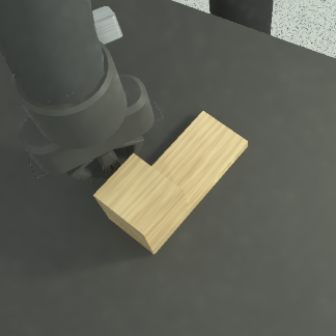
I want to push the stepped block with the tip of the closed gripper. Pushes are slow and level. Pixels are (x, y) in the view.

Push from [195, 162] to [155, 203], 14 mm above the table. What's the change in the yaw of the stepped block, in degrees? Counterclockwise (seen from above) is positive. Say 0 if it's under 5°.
0
